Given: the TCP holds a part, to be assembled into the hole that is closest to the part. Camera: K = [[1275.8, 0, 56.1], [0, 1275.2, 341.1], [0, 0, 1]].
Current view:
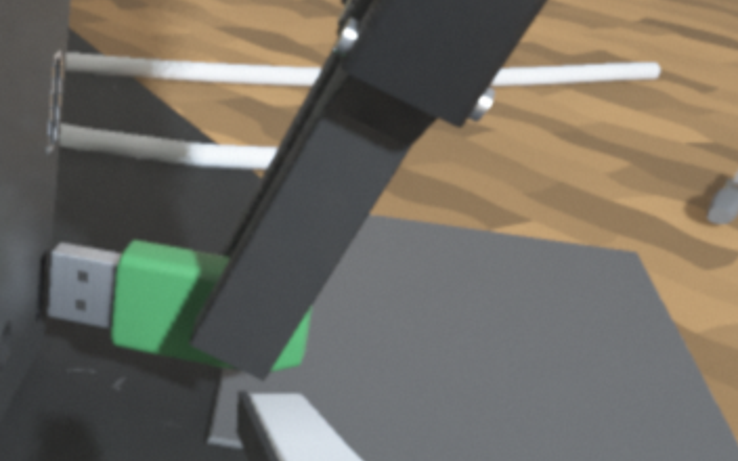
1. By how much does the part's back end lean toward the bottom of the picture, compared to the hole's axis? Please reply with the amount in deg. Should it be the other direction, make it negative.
2

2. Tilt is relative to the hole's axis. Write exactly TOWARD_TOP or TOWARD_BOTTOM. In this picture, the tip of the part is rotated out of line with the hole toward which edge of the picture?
TOWARD_TOP

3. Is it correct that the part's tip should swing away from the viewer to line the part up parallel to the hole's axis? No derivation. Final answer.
No

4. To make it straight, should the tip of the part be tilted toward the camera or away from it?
The tip should be tilted 6° toward the camera.

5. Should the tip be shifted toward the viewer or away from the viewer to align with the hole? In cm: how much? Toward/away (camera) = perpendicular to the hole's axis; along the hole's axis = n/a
Away, 0.11 cm

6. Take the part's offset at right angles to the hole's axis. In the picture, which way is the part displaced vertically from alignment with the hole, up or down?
Up
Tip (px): [53, 279]
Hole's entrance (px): [41, 286]
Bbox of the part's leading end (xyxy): [47, 242, 60, 316]
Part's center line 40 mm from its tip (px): [288, 324]
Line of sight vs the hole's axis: 80°
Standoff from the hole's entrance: 0.22 cm
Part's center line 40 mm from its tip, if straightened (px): [290, 317]
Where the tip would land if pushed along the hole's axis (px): [41, 277]
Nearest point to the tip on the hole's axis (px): [53, 288]
